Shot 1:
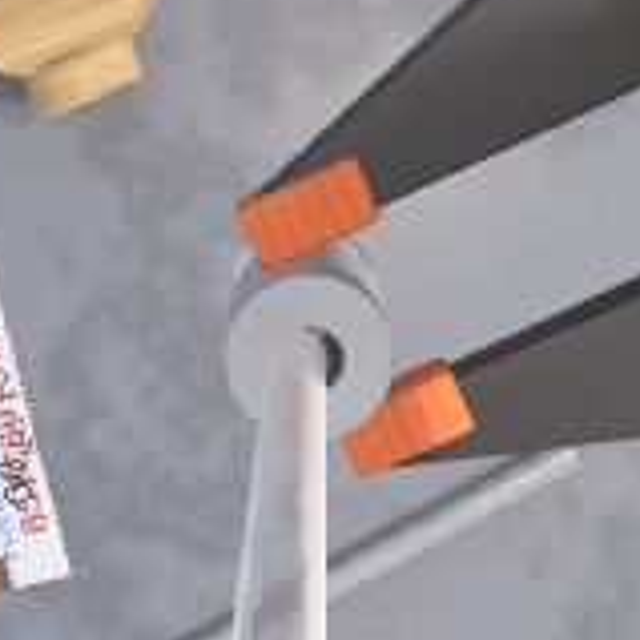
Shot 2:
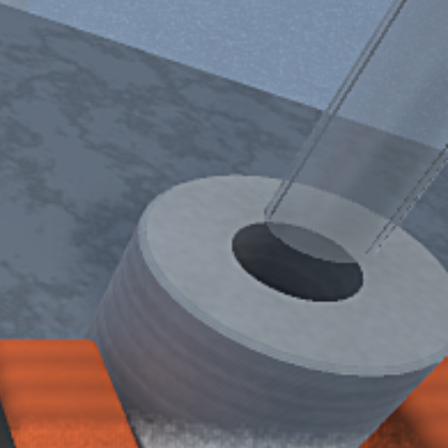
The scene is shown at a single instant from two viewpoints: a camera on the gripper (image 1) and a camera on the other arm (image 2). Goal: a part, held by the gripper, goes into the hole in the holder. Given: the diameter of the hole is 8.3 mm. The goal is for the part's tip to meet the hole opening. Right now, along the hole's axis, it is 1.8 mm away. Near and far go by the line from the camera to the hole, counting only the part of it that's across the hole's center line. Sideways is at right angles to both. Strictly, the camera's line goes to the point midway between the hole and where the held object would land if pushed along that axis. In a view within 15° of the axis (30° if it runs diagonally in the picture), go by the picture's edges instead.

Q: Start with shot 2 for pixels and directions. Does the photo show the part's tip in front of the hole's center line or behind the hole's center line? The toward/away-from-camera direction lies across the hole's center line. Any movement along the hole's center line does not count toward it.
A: Behind
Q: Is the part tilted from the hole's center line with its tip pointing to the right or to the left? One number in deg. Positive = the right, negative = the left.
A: 0
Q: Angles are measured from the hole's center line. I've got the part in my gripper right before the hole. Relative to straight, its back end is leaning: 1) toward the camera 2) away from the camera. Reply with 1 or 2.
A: 2
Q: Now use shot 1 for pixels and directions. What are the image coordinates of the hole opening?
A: (310, 360)
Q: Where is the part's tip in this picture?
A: (297, 358)
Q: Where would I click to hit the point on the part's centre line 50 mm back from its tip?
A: (290, 459)
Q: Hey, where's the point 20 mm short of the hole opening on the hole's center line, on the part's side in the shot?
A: (313, 398)
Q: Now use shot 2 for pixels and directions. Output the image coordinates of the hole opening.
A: (296, 260)
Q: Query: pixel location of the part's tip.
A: (320, 229)
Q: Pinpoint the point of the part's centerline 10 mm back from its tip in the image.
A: (408, 99)
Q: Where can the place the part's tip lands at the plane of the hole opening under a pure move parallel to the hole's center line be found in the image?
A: (306, 249)
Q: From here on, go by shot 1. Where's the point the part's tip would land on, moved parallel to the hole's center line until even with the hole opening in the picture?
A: (297, 355)
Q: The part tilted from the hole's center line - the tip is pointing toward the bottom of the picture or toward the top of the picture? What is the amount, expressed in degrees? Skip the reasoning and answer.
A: Down, 1 degree
